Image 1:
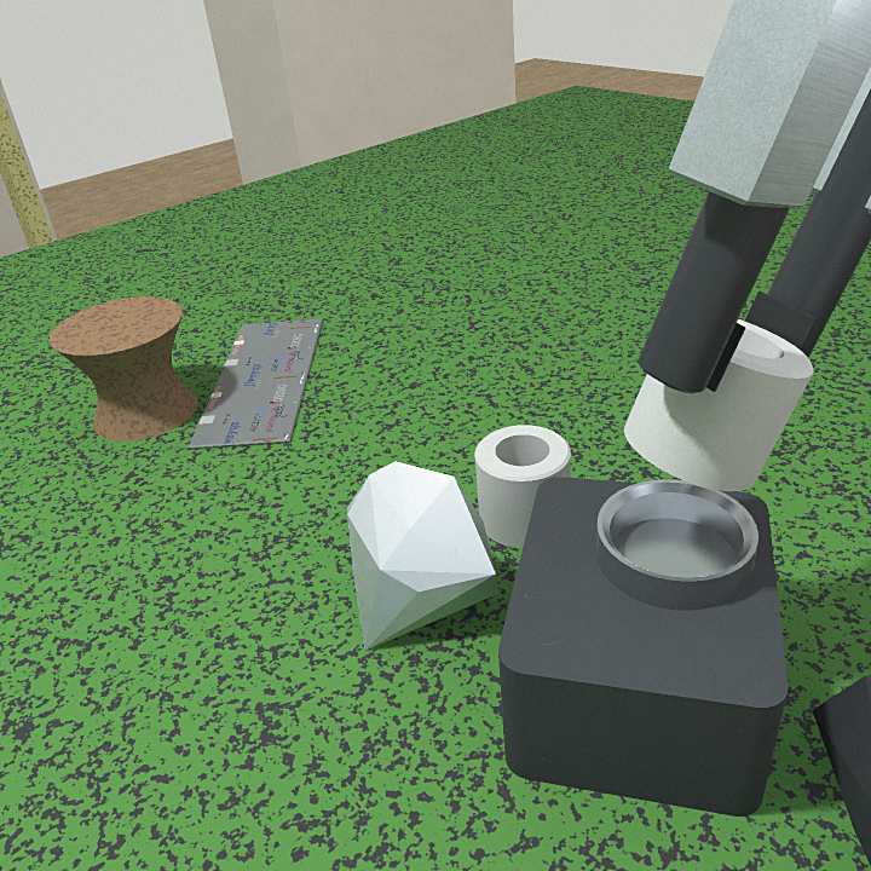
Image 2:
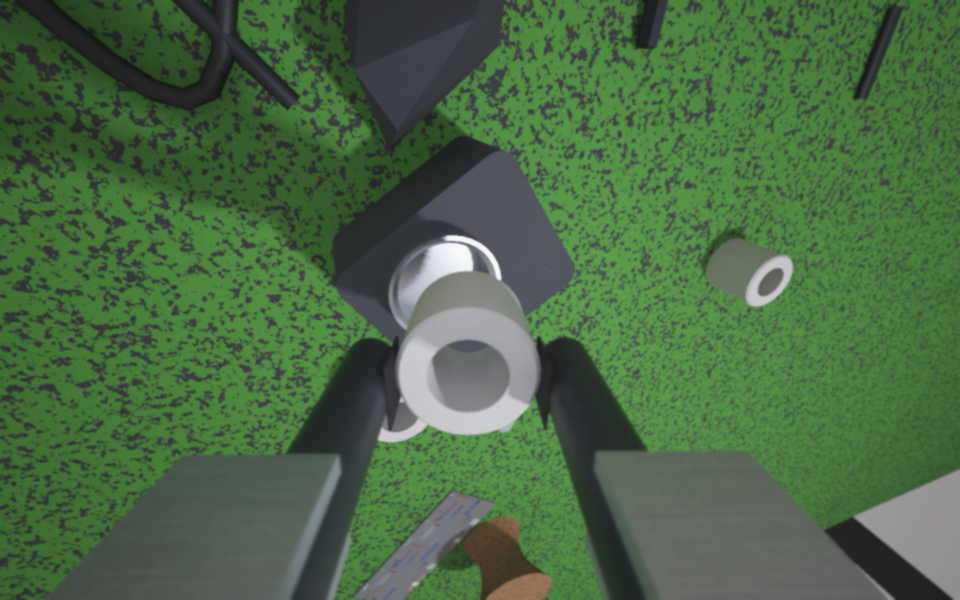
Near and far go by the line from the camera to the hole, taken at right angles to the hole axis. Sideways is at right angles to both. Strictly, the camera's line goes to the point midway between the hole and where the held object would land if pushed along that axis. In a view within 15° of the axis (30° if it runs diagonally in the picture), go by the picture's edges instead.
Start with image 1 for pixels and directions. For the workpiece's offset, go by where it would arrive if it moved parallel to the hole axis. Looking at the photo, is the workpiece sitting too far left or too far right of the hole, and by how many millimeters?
Too far right, 1.3 mm
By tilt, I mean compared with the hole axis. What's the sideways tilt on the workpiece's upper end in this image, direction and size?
Right, 17.3°
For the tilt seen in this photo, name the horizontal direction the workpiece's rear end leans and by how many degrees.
Right, 17.3°
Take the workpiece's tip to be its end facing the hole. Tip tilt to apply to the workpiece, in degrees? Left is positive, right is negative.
-17.3°
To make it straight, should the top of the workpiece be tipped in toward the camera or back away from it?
It should be tipped 10.7 degrees in toward the camera.
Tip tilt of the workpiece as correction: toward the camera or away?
As correction, the tip should be tilted 10.7° away from the camera.
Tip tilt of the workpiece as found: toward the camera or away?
As found, the tip is tilted 10.7° toward the camera.
